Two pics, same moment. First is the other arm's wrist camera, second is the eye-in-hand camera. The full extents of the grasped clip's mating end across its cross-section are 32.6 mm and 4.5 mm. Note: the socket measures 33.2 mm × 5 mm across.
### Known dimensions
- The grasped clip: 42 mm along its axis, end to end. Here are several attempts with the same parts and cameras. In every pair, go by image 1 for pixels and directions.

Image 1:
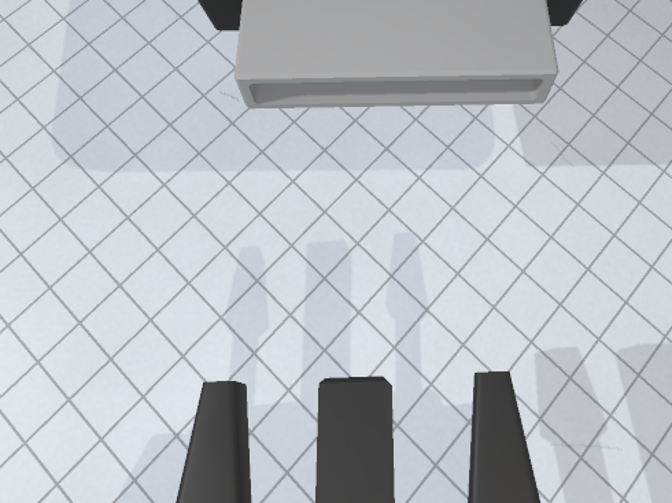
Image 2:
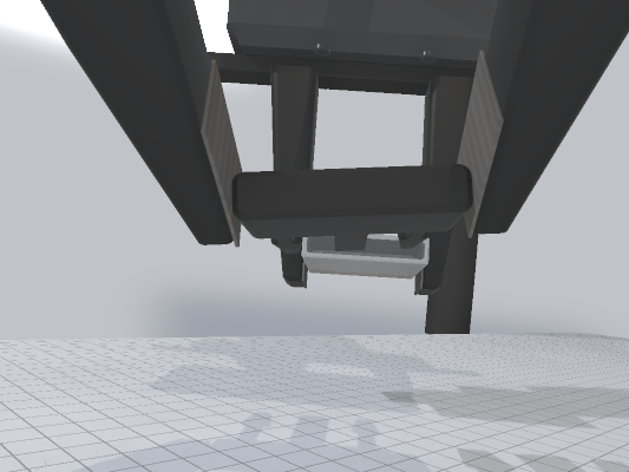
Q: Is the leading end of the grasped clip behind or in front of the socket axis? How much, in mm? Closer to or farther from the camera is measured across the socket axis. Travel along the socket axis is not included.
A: Behind, 4.1 mm

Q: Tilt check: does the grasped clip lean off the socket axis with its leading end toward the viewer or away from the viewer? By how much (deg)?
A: 0.0°

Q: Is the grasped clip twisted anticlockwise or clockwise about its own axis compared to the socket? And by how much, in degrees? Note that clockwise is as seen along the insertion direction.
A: Anticlockwise, 5.9°

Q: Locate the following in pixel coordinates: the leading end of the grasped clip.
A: [356, 378]

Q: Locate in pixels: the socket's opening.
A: [396, 92]

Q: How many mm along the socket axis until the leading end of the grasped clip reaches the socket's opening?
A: 29.6 mm

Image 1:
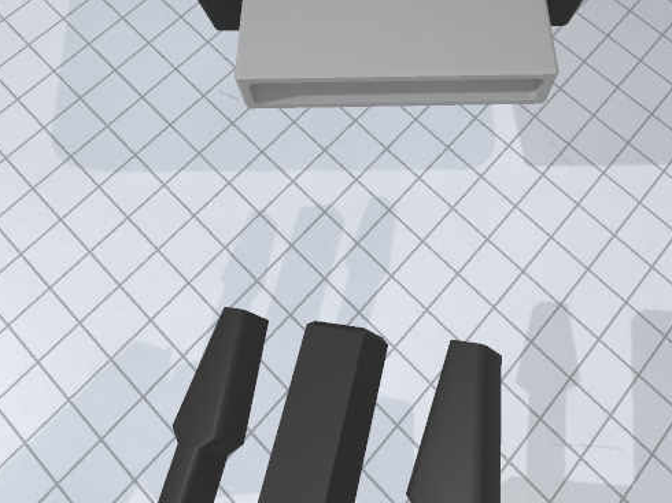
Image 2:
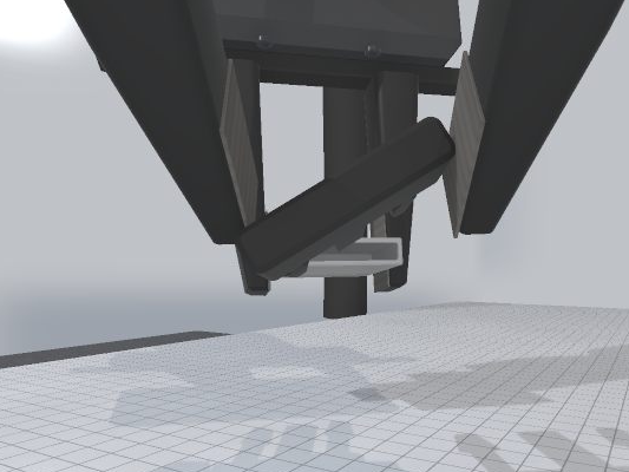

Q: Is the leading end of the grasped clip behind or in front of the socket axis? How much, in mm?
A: In front, 0.1 mm

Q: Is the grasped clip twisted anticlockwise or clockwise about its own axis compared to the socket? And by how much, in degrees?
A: Anticlockwise, 29.4°

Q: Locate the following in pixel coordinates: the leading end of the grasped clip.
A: [348, 329]

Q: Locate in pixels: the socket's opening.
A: [396, 92]

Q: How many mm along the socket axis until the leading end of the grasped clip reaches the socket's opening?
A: 25.7 mm

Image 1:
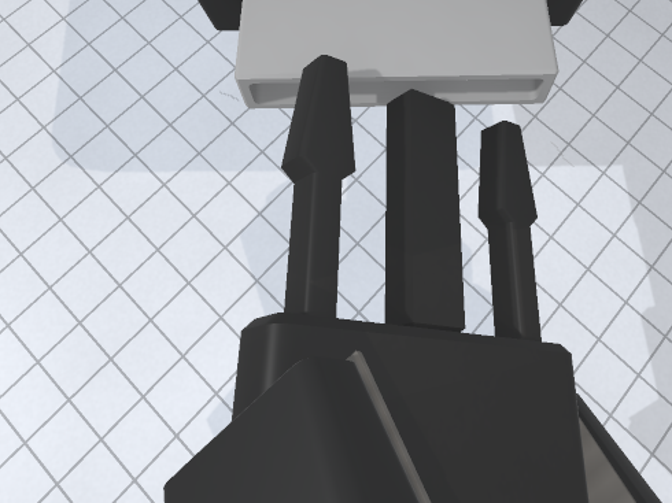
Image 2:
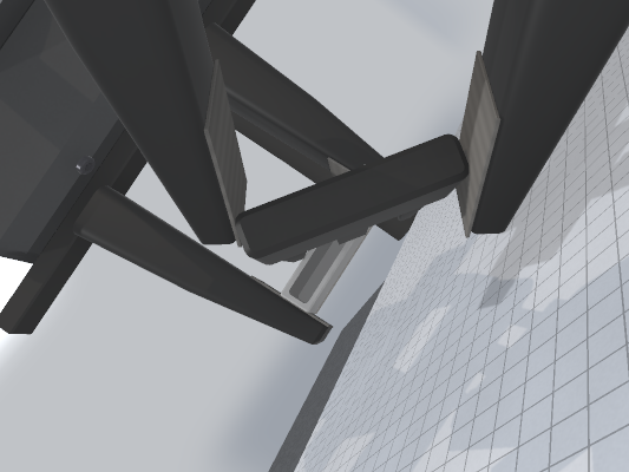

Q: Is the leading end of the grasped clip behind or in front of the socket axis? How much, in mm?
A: Behind, 1.7 mm

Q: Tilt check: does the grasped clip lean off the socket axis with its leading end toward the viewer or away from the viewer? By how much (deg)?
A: Toward, 1.3°

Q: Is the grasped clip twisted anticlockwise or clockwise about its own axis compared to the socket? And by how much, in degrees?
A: Clockwise, 36.2°

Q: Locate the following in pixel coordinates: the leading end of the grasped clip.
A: [420, 100]

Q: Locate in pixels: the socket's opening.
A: [396, 92]

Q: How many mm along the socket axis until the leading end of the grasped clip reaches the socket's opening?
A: 0.4 mm

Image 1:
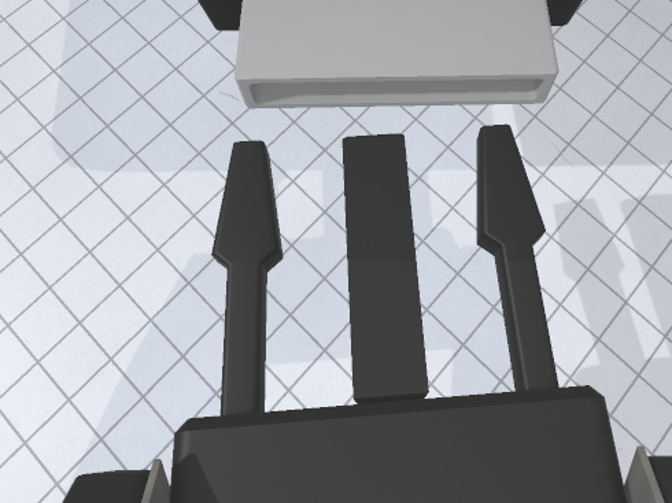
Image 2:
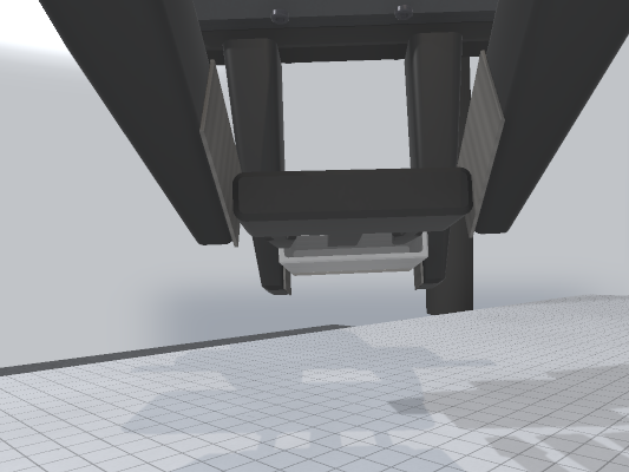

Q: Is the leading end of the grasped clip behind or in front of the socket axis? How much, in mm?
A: In front, 1.0 mm

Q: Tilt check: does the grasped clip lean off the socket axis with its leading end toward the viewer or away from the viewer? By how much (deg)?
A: Away, 0.1°

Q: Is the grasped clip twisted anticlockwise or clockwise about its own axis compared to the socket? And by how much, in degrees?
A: 0.0°

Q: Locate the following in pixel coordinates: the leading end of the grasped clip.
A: [373, 141]

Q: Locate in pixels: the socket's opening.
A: [396, 92]

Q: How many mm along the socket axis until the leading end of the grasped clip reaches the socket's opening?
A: 6.7 mm

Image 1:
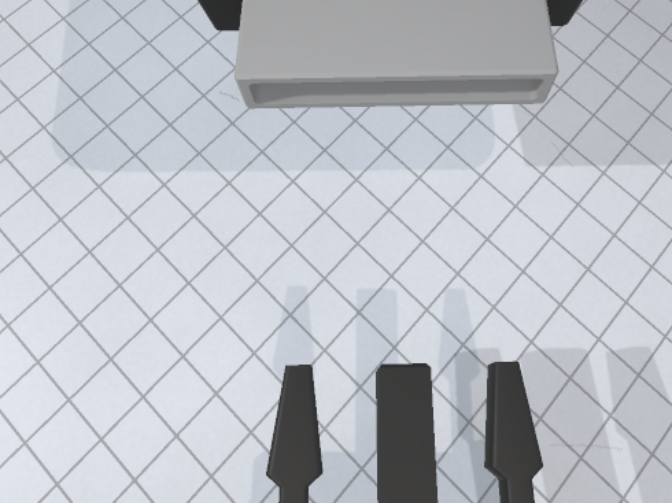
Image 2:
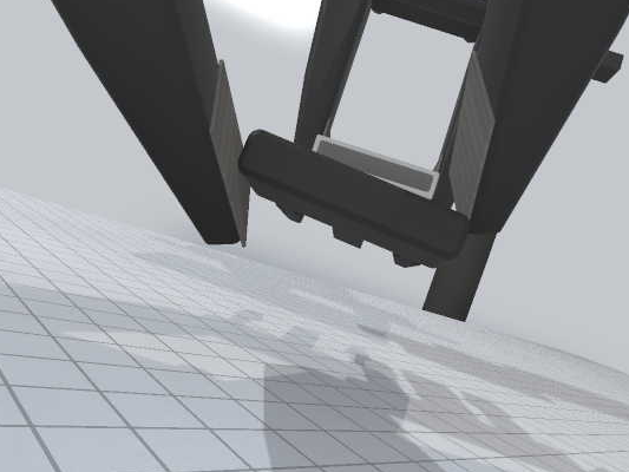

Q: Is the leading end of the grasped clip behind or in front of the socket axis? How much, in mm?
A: Behind, 24.2 mm

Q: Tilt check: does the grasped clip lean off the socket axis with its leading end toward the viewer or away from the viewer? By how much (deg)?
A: Toward, 0.4°

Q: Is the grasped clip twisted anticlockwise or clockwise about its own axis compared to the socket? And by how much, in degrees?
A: Clockwise, 5.2°

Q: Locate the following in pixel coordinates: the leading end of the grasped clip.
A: [402, 365]

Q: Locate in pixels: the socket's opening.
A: [396, 92]

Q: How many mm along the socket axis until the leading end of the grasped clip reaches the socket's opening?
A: 26.4 mm
